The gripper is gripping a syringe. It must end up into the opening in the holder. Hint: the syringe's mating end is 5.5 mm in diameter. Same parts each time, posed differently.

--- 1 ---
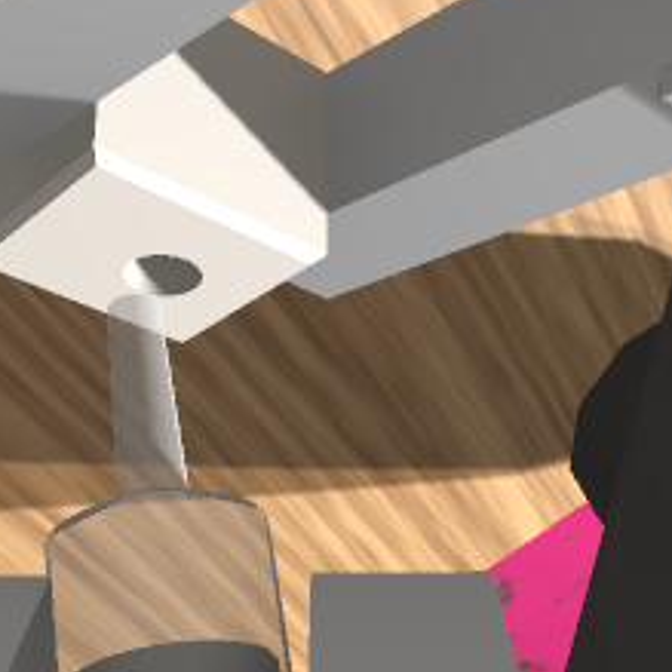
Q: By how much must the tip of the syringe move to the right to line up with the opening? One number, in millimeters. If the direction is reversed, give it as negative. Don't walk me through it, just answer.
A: +2.4
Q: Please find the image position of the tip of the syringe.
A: (133, 308)

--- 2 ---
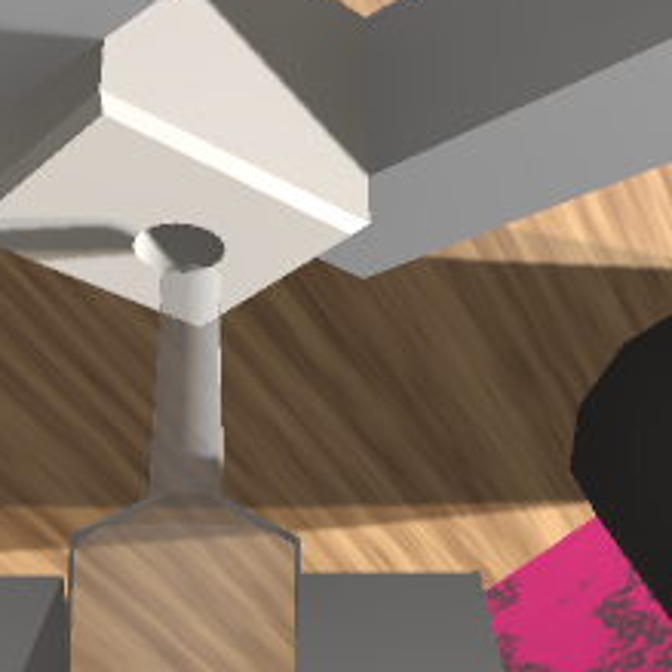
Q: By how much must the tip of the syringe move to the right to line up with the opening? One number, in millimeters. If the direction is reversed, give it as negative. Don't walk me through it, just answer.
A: -1.0
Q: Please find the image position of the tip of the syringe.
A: (190, 274)

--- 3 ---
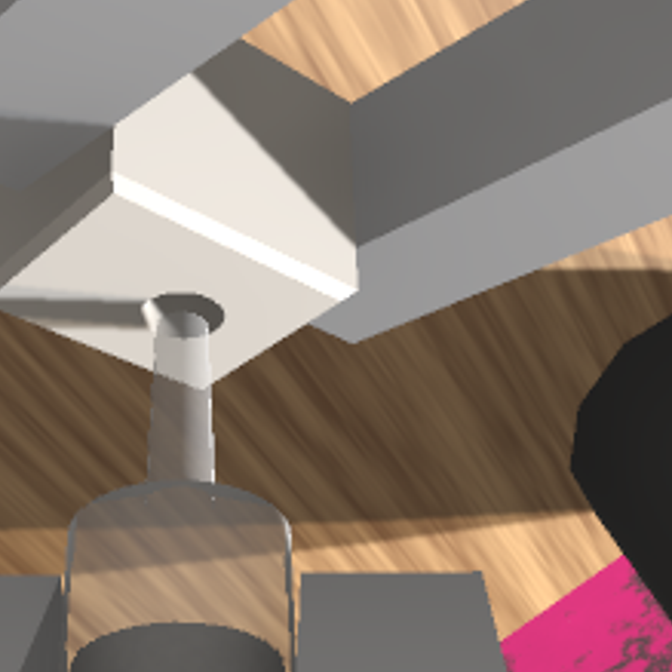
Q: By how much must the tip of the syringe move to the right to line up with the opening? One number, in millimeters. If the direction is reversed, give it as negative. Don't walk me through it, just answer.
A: 0.0
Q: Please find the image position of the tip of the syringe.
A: (182, 327)

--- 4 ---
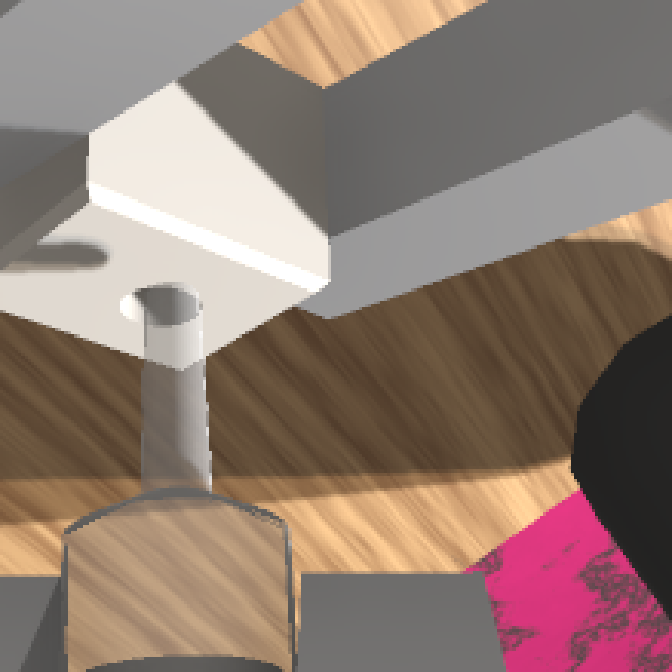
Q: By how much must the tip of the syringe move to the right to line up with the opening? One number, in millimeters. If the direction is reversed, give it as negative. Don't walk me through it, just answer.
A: -1.0
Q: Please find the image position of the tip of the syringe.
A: (172, 295)

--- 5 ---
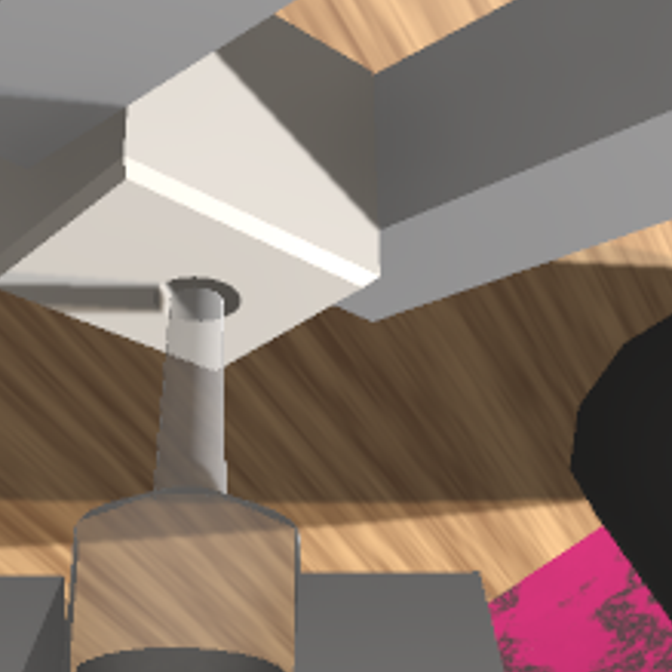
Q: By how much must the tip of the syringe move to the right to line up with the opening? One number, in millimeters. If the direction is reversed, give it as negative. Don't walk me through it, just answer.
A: 0.0
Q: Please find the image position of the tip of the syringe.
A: (196, 301)

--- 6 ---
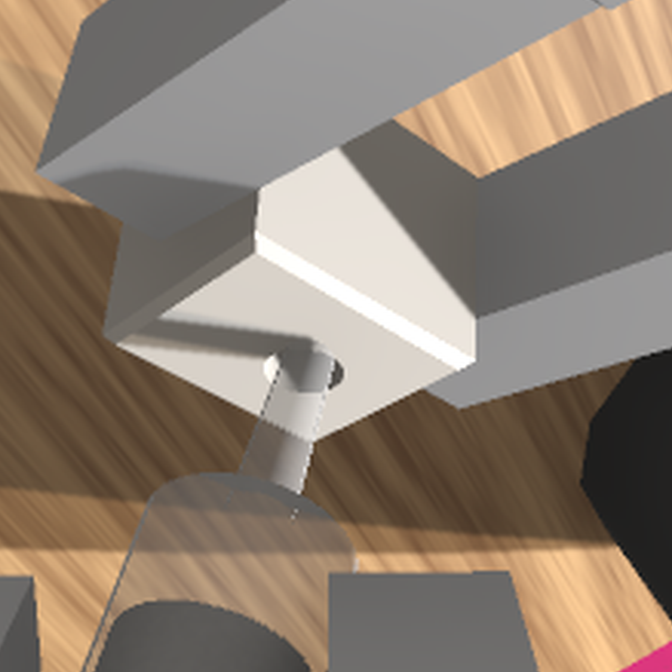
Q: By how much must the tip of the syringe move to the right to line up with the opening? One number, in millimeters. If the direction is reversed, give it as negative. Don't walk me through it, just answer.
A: -0.4
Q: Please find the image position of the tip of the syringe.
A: (309, 357)

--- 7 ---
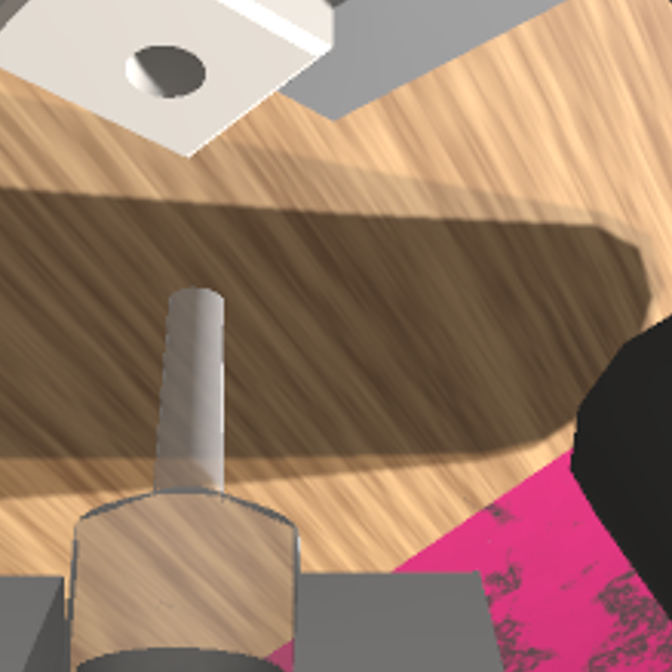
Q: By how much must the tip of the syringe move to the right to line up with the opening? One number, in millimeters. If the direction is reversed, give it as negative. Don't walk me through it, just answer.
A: -3.5
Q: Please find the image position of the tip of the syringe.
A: (195, 301)

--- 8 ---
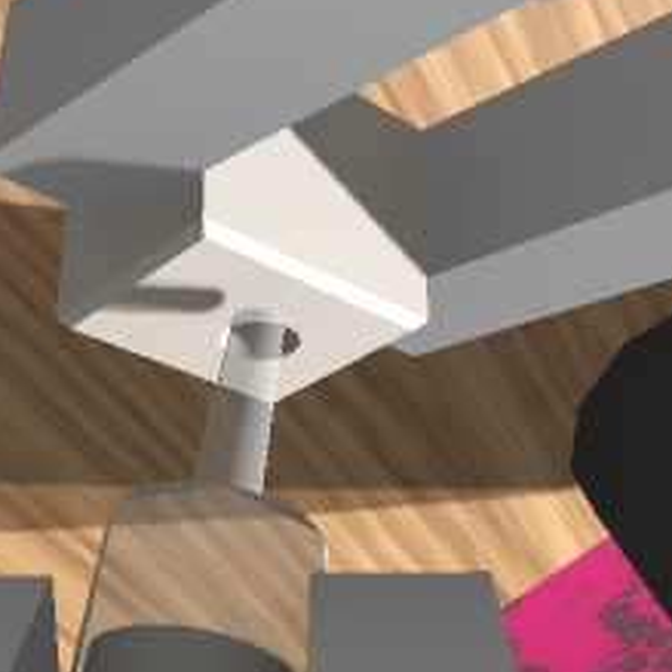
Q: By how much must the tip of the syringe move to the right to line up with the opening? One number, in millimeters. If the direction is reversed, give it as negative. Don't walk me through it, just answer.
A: +0.2
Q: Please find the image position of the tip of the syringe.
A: (258, 324)
